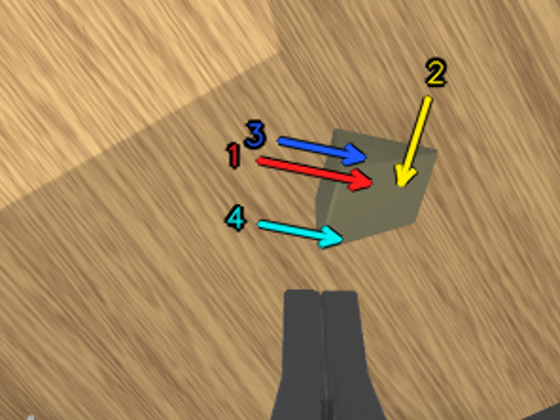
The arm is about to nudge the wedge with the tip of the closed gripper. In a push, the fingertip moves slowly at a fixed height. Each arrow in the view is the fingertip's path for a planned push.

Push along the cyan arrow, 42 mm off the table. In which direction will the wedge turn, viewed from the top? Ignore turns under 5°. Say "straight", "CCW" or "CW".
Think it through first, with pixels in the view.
The push goes from (260, 224) to (338, 239).
In the view, it goes mostly right.
The center of mass is at (363, 187). Projected to the push's height, it's at (367, 210).
The push's line passes below the center of mass.
Pushing right, below the center of mass, turns it counterclockwise.
Answer: CCW
